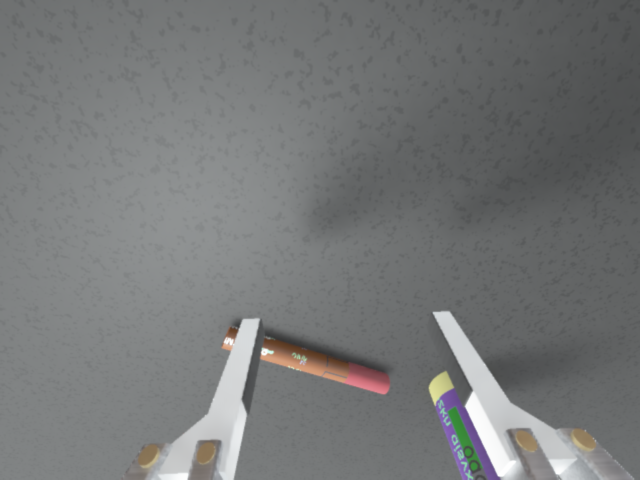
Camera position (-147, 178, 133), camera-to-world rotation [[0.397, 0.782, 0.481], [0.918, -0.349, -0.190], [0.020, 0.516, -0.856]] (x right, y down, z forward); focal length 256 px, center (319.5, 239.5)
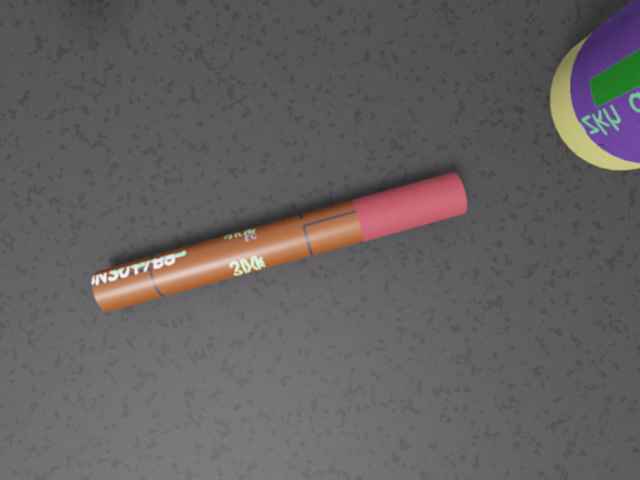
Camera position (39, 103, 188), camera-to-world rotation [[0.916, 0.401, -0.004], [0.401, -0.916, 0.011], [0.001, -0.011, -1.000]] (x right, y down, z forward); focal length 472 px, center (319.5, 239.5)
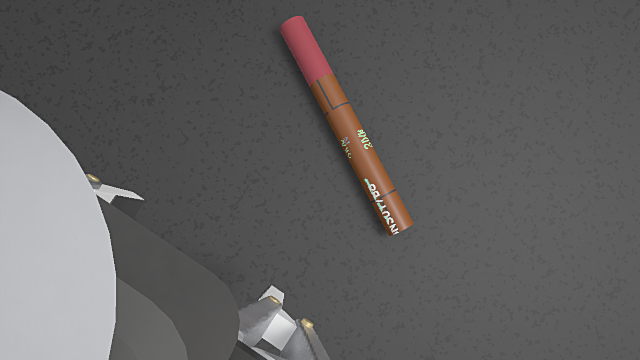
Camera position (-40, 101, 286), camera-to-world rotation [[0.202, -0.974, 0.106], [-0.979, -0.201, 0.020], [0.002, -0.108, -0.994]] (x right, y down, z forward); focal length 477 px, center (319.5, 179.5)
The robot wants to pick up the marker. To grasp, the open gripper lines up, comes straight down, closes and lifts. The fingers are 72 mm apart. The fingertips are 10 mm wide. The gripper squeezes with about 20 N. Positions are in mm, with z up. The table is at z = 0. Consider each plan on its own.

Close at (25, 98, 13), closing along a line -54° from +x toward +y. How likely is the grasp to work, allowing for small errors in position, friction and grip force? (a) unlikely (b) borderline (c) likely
a

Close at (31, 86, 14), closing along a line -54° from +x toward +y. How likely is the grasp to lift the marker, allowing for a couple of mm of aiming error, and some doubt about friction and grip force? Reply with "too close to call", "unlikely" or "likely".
unlikely

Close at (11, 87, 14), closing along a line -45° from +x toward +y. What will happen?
It slips out of the fingers as they lift.
